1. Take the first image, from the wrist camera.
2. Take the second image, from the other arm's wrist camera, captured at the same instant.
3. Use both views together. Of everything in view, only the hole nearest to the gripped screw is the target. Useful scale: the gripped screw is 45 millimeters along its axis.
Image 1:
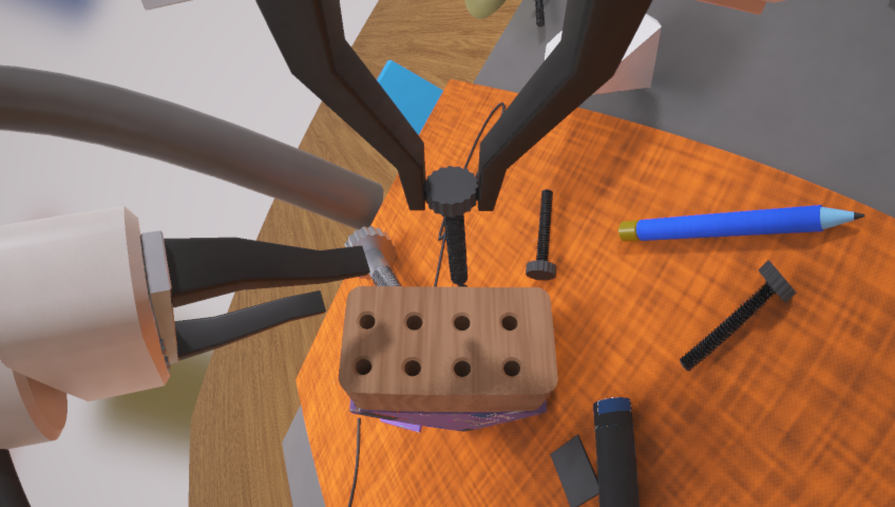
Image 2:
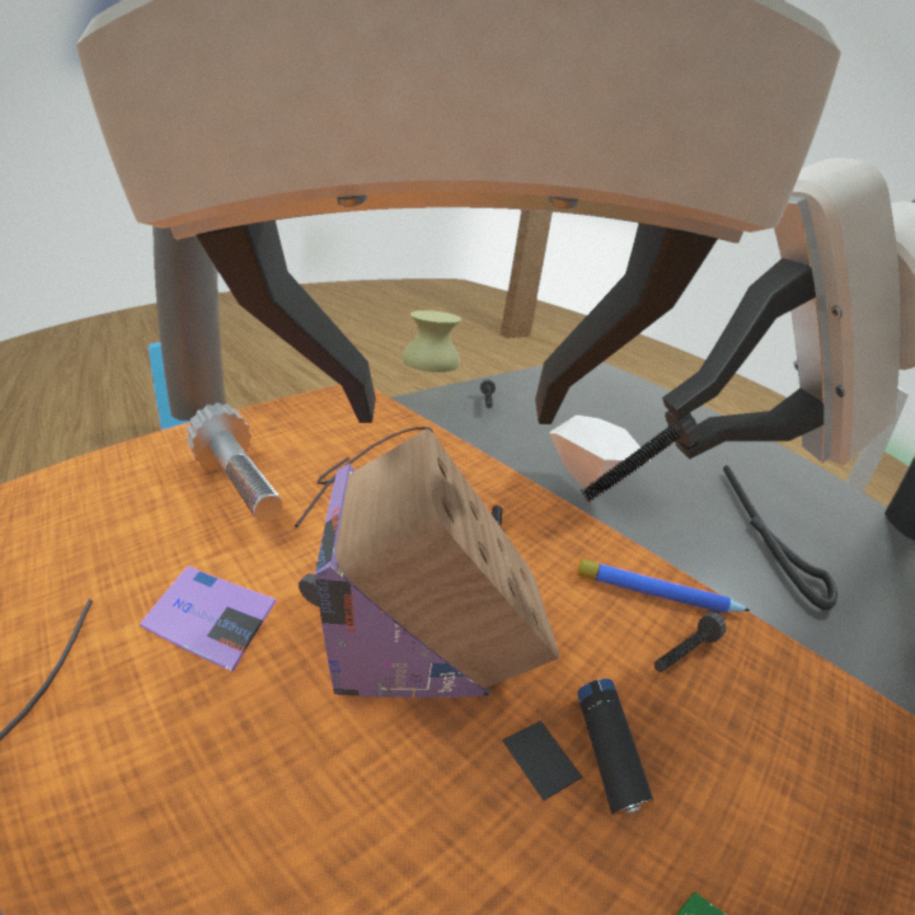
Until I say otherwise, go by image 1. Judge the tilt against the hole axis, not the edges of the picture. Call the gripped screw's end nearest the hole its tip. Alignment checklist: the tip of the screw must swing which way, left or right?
left
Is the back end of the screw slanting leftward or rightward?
It slants leftward.
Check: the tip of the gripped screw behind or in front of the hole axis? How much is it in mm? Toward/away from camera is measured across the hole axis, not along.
Behind, 2 mm
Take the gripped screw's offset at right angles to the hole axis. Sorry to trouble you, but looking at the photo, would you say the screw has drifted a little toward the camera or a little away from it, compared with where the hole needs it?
away
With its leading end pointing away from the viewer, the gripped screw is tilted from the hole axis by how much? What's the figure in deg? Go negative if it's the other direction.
-4.5
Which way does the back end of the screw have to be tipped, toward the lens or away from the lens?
Toward the lens
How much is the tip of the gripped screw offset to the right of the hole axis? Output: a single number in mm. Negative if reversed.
-2
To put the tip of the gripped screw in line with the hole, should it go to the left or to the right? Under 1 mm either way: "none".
Right
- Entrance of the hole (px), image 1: (462, 322)
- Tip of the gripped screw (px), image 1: (459, 278)
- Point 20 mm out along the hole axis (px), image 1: (463, 299)
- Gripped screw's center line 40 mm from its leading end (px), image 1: (451, 196)
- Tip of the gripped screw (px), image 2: (584, 496)
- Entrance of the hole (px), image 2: (502, 548)
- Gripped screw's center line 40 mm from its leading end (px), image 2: (678, 429)
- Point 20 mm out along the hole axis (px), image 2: (555, 521)
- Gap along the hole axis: 32 mm
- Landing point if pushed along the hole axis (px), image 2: (499, 541)
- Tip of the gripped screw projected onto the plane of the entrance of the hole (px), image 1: (457, 317)
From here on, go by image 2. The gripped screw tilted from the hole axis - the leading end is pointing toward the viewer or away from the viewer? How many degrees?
Toward, 0.8°
